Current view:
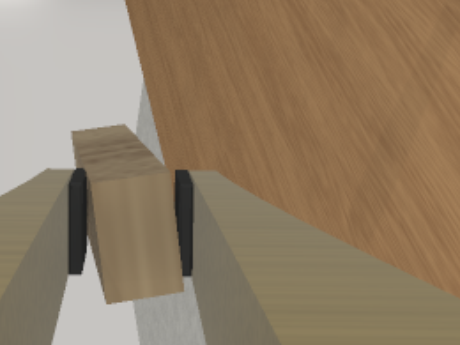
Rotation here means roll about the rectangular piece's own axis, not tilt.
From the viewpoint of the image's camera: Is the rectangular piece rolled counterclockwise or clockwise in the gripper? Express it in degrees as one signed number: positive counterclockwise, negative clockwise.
7.8

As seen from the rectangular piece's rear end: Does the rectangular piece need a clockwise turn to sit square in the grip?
yes

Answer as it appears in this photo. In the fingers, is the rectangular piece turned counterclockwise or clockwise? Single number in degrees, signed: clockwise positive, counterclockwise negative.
-7.8
